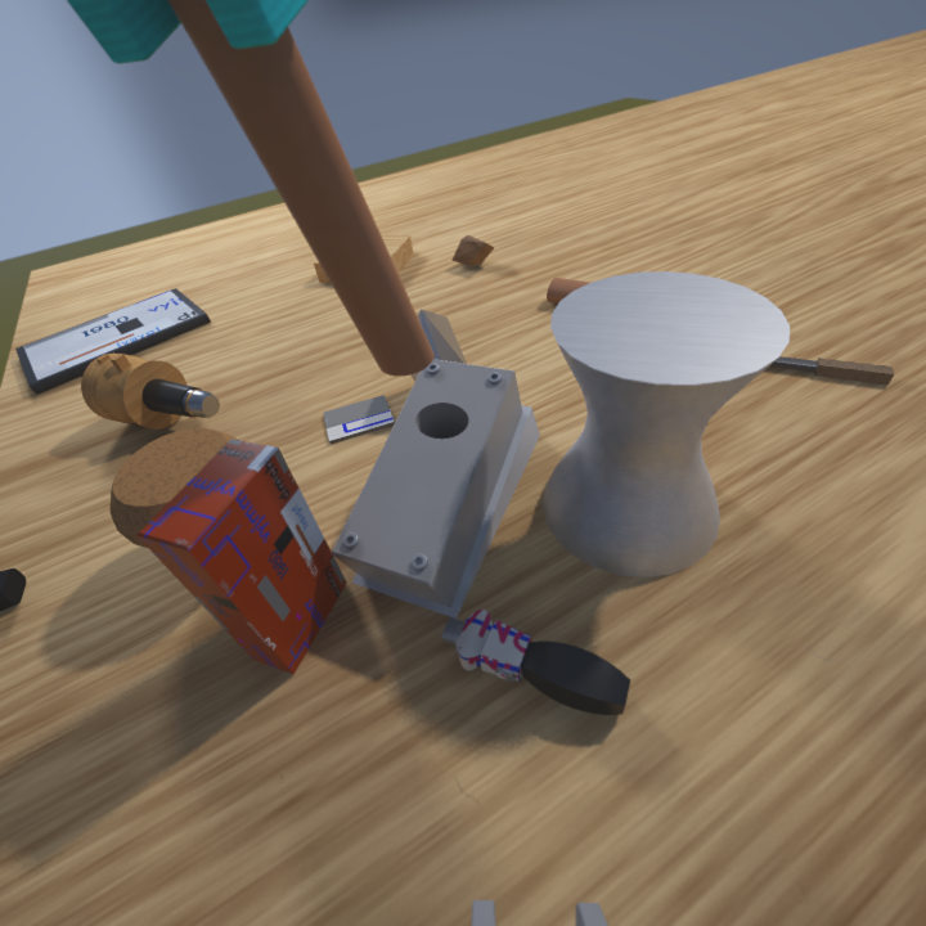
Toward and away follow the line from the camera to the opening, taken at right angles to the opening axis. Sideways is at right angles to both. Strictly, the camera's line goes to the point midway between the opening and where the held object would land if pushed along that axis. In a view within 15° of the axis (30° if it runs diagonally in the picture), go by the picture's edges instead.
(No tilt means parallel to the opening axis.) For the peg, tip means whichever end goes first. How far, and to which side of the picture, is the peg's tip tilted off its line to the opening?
2° to the right
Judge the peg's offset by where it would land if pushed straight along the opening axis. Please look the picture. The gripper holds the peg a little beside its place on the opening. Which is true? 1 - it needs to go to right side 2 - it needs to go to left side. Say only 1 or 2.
1
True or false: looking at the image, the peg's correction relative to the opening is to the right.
True
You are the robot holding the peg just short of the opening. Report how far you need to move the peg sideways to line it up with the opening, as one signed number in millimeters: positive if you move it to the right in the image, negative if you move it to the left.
+2.3 mm
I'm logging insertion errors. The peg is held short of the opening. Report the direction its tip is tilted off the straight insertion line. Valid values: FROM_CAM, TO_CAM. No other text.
TO_CAM
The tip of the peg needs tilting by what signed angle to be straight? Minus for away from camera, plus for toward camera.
-8°
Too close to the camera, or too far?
Too far.
